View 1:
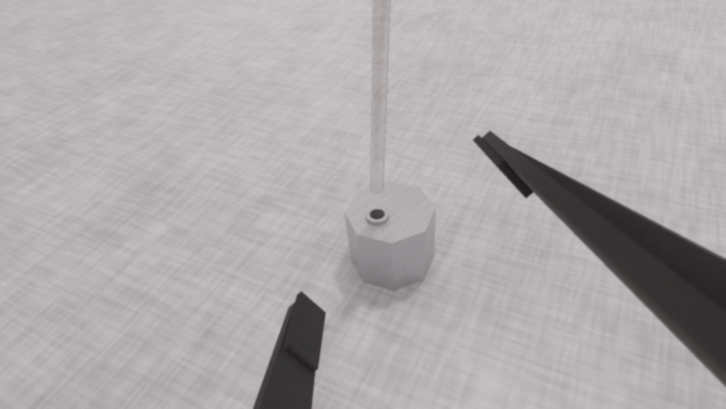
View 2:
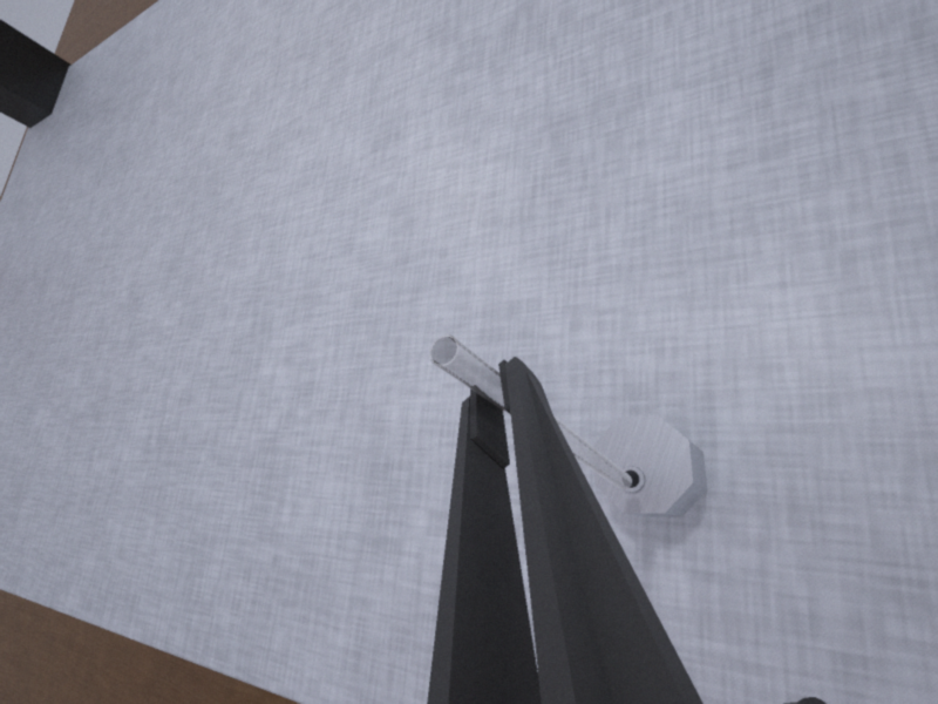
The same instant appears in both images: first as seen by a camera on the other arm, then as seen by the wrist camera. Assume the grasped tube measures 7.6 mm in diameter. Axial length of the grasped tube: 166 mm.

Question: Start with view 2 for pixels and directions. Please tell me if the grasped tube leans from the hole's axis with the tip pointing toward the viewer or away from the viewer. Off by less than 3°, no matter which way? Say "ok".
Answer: ok
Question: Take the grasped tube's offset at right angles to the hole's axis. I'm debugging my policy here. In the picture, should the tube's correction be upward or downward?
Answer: Upward
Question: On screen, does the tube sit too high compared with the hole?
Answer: No
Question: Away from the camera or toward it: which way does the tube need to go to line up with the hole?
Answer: away
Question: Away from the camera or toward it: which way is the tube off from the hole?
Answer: toward
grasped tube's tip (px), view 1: [376, 189]
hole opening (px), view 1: [377, 214]
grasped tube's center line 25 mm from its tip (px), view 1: [377, 149]
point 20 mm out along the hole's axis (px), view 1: [374, 186]
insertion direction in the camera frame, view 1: [0.07, 0.75, 0.65]
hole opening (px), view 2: [630, 478]
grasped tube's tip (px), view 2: [623, 481]
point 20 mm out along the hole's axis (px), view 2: [618, 474]
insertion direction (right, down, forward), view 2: [0.52, 0.29, 0.81]
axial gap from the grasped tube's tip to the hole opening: 21.0 mm
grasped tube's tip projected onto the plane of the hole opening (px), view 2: [635, 485]
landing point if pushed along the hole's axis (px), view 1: [379, 218]
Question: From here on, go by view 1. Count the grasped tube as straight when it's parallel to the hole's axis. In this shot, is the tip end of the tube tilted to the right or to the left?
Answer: It's tilted to the left.
